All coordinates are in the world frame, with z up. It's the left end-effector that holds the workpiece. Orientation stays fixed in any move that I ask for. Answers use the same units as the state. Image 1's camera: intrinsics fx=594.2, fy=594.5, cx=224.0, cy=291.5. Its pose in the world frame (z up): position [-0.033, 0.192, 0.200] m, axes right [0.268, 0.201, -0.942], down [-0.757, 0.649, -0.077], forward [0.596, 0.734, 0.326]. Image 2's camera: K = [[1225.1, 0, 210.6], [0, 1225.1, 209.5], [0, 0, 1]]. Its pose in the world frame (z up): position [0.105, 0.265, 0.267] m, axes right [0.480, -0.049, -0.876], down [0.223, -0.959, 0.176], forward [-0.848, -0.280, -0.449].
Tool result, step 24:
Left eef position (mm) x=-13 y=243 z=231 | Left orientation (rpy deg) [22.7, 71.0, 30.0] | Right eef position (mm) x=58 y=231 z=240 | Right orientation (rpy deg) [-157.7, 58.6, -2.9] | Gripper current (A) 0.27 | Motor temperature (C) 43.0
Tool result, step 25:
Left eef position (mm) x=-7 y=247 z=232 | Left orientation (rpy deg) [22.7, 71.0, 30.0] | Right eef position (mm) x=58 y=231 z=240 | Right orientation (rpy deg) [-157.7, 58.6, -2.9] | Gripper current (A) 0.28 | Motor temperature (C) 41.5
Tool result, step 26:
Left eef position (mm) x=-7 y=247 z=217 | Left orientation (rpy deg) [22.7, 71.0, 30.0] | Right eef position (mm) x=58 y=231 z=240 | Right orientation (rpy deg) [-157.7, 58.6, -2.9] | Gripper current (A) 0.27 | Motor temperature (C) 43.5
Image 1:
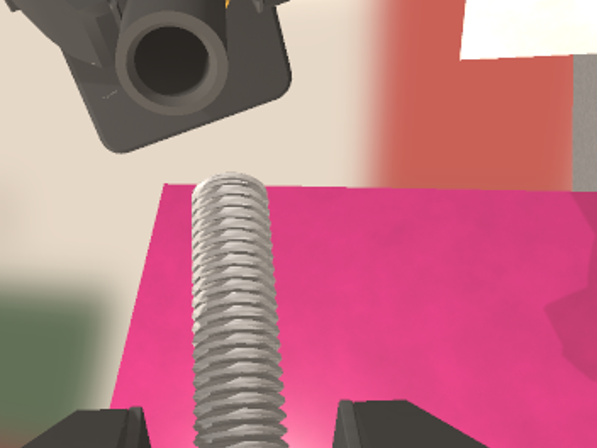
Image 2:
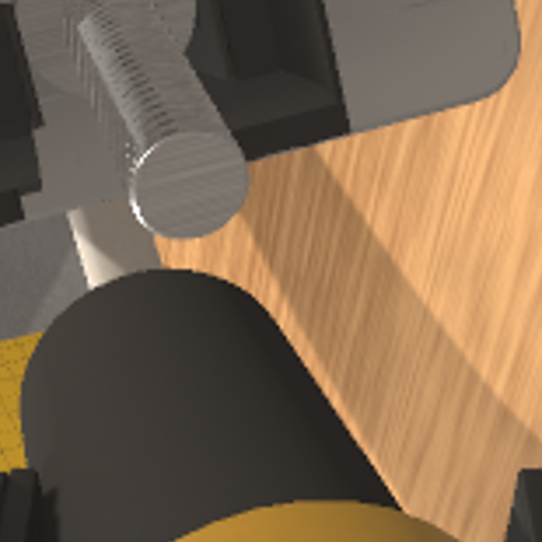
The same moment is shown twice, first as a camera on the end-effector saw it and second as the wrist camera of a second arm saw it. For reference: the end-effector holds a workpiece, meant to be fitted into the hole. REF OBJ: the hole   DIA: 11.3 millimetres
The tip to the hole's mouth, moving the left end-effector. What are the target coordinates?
x=14 y=241 z=231
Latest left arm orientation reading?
[22.7, 71.0, 30.0]
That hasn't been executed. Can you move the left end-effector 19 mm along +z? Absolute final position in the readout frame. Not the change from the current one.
x=-7 y=247 z=236
